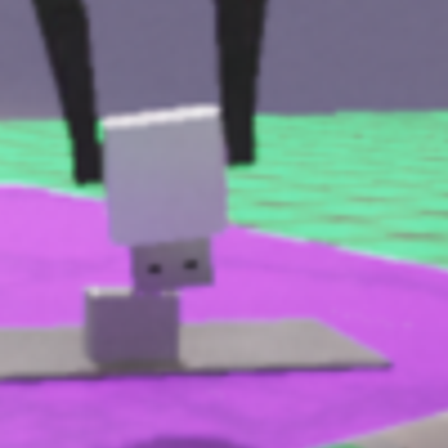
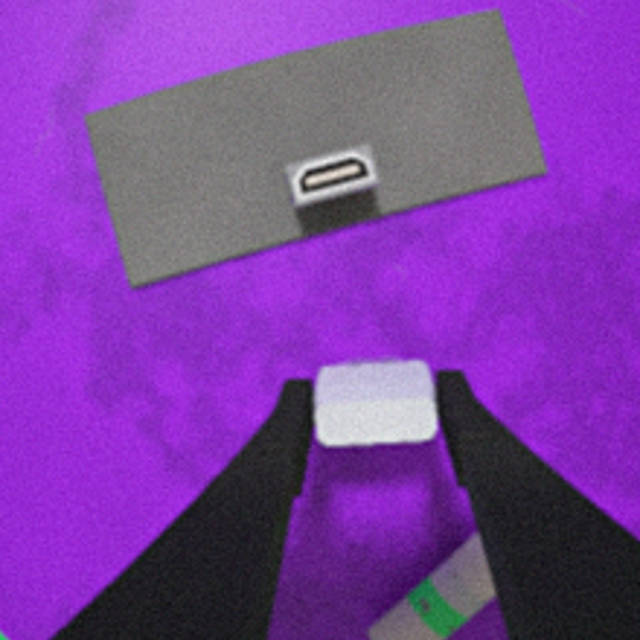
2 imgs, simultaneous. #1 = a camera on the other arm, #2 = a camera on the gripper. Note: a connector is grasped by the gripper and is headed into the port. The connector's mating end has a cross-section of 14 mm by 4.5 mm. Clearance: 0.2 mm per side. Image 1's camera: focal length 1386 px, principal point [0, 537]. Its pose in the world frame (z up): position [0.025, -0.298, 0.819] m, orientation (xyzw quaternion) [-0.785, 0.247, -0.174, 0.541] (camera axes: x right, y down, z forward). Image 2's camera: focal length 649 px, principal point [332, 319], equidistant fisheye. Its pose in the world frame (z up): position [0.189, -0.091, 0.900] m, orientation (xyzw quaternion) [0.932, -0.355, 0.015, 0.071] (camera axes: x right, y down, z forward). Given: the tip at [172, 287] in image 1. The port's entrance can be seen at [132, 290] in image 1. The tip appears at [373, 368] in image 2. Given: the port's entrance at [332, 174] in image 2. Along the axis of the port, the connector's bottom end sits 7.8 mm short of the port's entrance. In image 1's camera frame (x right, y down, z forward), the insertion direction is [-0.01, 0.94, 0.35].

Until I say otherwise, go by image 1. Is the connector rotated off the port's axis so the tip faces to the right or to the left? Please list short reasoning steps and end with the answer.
Tip at [172, 287]
20 mm back along its center line: [164, 170]
If it were straight, that would be at [178, 167]
The difference has a component of 14.6 px to the left
At about 6.07 px/mm, that's 14.6 / 6.07 = 2.4 mm
Its top leans asin(2.4 / 20) = 7° that way, so its tip points to the right
Final answer: Right
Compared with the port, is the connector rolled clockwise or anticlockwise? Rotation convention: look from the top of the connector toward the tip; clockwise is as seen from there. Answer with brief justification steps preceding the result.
Across its tip, its midline runs from [131, 292] to [213, 283]
Matched to the port, that would run from [133, 294] to [212, 281]
So it's rolled about 11° clockwise
Final answer: Clockwise
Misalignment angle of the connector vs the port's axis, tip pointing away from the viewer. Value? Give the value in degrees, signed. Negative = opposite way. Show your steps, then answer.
If it were straight, the connector would be seen about 80° from end-on
It's seen about 74° from end-on
Its top leans 80 - 74 = 6° toward the viewer, so its tip points away from the viewer
Final answer: 6
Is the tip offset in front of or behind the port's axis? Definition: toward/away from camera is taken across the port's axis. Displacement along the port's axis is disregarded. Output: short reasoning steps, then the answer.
Tip at [172, 287], port at [132, 290]
Gap along the axis ≈ 7.8 mm
Pushed straight in, it lands at [170, 332]
Its miss has a component of 41.1 px toward the viewer
Scale that way ≈ 1.07 px/mm
Offset = 41.1 / 1.07 = 38.4 mm
Final answer: In front
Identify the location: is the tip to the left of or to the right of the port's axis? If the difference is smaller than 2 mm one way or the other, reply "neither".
Right
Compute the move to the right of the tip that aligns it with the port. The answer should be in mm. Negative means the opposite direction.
-7.4
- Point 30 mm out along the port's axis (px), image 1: [138, 134]
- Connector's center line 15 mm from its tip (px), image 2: [374, 393]
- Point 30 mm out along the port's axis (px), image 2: [347, 155]
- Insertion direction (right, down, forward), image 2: [-0.08, -0.12, 0.99]
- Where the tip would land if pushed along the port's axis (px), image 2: [367, 360]
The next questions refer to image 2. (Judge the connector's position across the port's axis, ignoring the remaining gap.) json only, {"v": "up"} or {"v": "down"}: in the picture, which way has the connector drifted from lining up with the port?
{"v": "down"}
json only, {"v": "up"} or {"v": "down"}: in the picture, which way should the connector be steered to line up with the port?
{"v": "up"}
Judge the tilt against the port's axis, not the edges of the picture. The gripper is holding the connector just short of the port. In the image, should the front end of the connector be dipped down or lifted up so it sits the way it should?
down
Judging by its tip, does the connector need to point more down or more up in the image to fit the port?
down
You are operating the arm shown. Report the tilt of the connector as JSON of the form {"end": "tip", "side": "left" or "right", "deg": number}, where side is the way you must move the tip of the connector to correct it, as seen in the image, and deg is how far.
{"end": "tip", "side": "left", "deg": 7}
